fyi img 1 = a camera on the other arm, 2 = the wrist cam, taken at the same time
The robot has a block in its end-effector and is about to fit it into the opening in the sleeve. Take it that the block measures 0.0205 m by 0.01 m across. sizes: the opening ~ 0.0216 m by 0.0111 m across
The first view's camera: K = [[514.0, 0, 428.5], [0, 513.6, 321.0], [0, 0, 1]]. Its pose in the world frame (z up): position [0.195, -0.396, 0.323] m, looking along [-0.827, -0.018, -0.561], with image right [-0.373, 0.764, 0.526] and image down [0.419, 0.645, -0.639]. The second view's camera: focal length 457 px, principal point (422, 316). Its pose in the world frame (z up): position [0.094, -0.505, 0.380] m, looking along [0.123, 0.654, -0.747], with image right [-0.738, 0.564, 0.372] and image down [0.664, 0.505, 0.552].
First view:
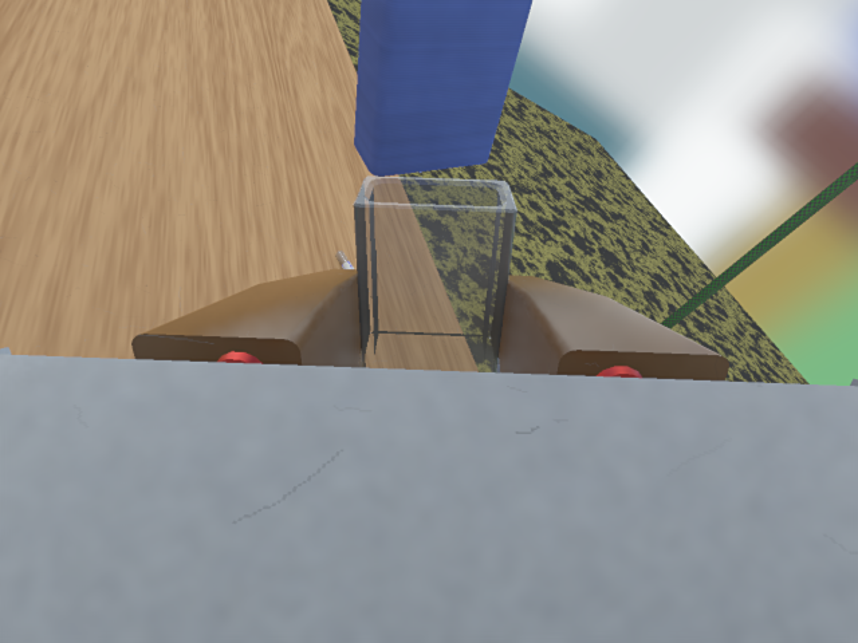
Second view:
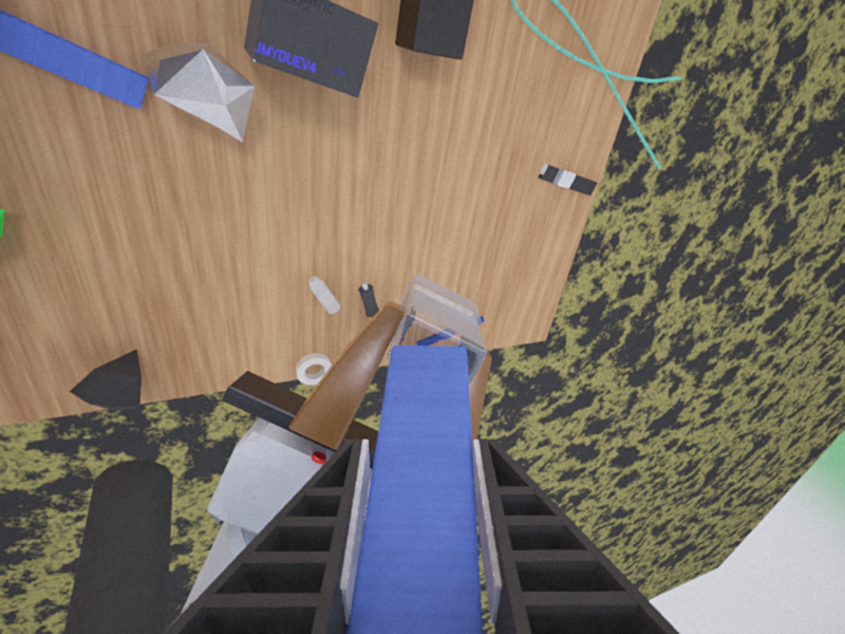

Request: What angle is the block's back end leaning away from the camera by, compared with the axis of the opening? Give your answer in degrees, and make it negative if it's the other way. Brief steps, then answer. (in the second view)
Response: Tip at (428, 359)
50 mm back along its center line: (420, 534)
If it were straight, that would be at (423, 466)
The difference has a component of 79.0 px farther from the camera
At about 4.81 px/mm, that's 79.0 / 4.81 = 16.4 mm
Its back end leans asin(16.4 / 50) = 19° that way, so its tip points closer to the camera
=> 19
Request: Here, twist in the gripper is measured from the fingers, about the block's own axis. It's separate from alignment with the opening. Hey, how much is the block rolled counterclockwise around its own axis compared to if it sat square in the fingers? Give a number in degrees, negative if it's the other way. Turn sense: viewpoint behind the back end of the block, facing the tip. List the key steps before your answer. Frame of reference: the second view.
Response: Across its tip, its midline runs from (391, 359) to (466, 360)
Square in the fingers, that would run from (391, 358) to (466, 360)
So it's rolled about 1° counterclockwise
=> 1
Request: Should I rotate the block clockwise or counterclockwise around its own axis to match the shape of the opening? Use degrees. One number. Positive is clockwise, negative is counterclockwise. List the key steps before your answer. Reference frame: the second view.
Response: Across its tip, its midline runs from (391, 359) to (466, 360)
Matched to the opening, that would run from (395, 346) to (461, 372)
So it's rolled about 27° counterclockwise
=> 27
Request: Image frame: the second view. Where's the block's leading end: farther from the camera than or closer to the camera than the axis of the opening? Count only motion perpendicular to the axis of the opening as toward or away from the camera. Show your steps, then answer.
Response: The second view: tip at (428, 359), opening at (436, 355)
The first view: tip at (422, 152), opening at (435, 191)
Let g be the gap along the axis, d the offset away from the second view's camera, and s the offset to the right in the second view
s ≈ -2.1 mm
In the second view it looks 1.1 mm out along the axis: 0.35 g + 0.94 d + 0.02 s = 1.1
In the first view it looks 6.0 mm out along the axis: 0.95 g - 0.29 d + 0.14 s = 6.0
Solving: g = 6.3 mm, d = -1.1 mm
=> closer
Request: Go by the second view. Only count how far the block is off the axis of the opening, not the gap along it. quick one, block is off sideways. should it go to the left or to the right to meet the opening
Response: to the right
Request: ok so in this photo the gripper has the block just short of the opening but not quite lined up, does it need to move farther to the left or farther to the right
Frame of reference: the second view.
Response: farther to the right
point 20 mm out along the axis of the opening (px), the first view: (440, 57)
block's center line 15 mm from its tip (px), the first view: (438, 57)
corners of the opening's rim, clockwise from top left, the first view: (374, 178), (497, 183), (503, 205), (367, 200)
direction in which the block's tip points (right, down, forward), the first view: [-0.16, 0.63, 0.76]
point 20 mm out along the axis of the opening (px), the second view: (436, 384)
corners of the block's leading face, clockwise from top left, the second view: (390, 344), (467, 346), (465, 373), (392, 372)
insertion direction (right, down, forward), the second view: [0.03, -0.27, 0.96]
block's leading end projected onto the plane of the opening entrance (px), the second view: (429, 351)
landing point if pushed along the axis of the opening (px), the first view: (421, 190)
